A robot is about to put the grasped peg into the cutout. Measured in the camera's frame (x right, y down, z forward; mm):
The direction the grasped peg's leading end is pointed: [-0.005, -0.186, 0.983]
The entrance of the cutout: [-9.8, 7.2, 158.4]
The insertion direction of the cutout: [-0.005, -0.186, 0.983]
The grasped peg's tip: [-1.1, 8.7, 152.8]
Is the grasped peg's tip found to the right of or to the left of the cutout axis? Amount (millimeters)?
right, 9 mm

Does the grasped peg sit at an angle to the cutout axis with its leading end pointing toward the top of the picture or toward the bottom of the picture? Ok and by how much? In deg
0°

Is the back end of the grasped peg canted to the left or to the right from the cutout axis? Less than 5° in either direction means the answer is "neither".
neither
